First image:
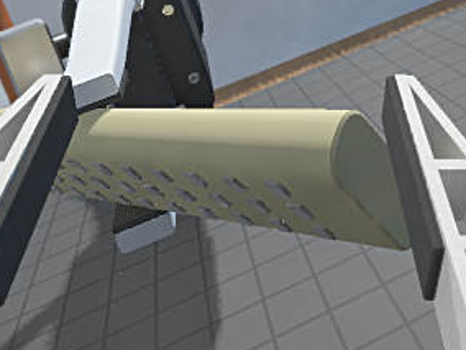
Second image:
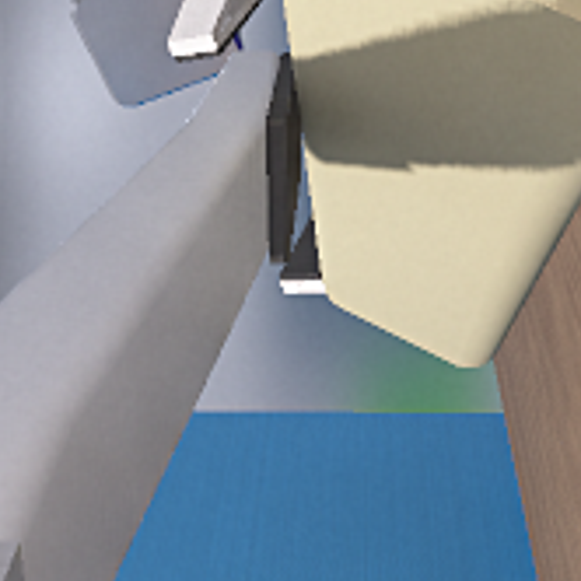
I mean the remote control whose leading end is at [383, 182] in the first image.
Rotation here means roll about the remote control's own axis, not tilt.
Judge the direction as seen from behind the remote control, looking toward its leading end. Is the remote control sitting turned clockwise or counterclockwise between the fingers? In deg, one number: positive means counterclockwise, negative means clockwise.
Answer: -26
